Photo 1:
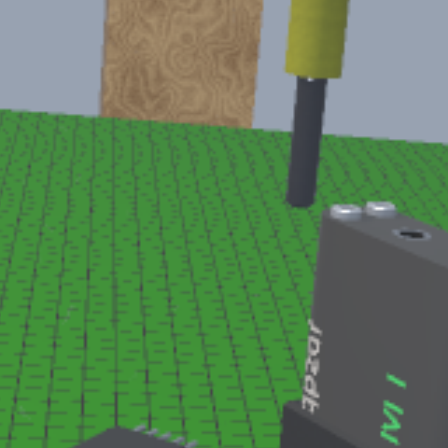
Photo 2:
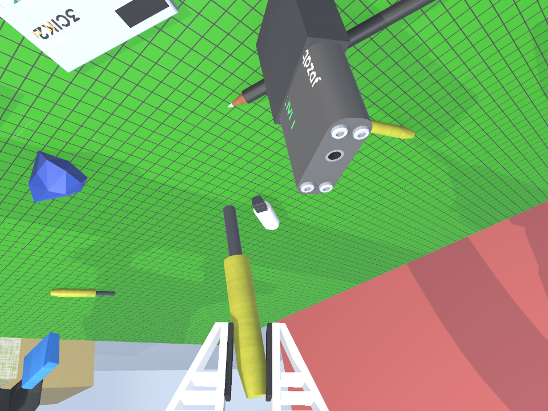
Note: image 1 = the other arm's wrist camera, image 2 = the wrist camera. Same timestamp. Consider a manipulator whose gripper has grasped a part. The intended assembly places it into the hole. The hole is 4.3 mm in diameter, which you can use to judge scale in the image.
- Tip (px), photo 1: (299, 205)
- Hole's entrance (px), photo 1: (412, 234)
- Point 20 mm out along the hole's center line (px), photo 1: (427, 108)
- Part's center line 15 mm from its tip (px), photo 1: (310, 96)
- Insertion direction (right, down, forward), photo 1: [-0.11, 0.95, 0.30]
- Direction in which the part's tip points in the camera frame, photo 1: [-0.11, 0.95, 0.30]
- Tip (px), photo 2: (228, 207)
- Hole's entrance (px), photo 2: (334, 155)
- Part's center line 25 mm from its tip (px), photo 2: (239, 282)
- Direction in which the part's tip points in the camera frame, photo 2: [-0.18, -0.85, 0.49]
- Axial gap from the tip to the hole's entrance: 10.5 mm
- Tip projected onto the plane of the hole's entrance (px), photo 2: (224, 179)
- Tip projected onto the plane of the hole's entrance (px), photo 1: (292, 279)
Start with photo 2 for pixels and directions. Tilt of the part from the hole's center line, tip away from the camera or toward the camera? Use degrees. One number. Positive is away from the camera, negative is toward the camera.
0
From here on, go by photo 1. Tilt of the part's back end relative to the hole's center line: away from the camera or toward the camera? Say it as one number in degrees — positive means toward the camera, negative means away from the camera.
0
